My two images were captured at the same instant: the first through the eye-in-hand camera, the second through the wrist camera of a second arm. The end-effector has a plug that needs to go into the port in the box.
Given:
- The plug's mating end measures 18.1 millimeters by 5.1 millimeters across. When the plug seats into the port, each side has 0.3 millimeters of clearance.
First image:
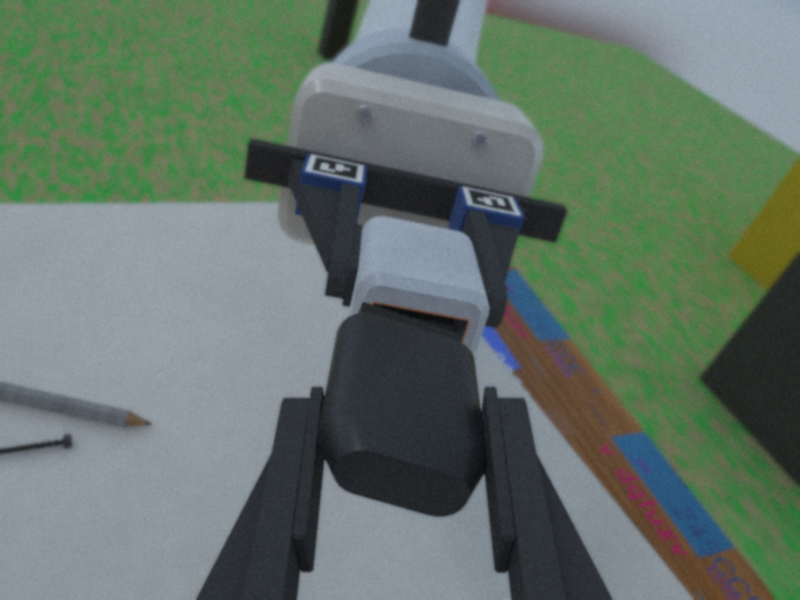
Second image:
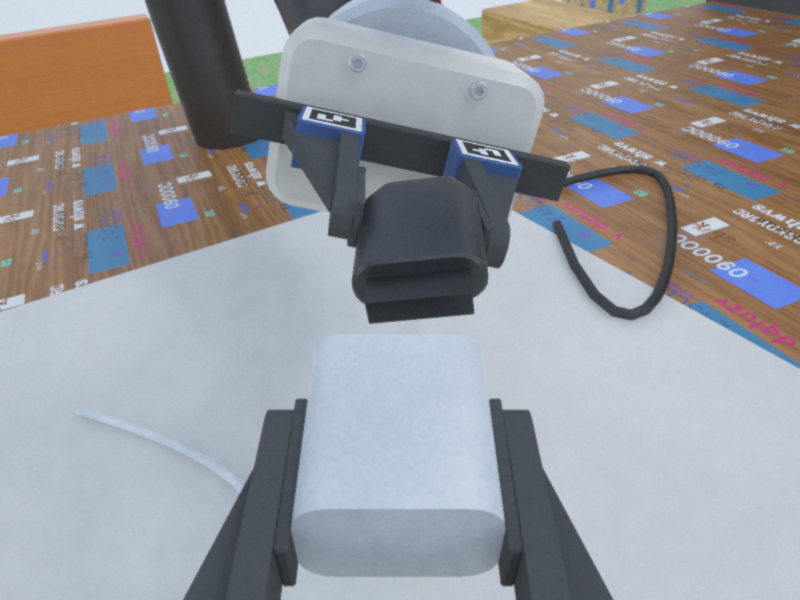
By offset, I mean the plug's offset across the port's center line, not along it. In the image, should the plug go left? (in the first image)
No
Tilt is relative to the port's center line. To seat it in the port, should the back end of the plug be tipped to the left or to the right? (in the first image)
right
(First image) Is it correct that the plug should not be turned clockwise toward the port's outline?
Yes
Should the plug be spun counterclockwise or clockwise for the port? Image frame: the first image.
Counterclockwise
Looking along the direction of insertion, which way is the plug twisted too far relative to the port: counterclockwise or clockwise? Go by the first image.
clockwise
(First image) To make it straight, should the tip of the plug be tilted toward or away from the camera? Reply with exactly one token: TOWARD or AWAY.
AWAY
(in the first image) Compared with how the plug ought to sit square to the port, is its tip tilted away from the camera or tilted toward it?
Toward it
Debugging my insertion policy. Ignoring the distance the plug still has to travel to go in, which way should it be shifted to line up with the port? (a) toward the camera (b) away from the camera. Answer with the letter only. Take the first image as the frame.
b
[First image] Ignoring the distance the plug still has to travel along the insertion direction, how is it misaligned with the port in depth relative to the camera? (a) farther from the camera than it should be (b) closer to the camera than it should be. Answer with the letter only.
b
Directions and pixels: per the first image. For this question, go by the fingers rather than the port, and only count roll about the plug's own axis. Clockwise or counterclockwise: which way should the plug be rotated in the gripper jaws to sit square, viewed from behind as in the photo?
Counterclockwise
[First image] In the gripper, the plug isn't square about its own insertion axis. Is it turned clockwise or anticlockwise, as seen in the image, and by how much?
clockwise, 21°
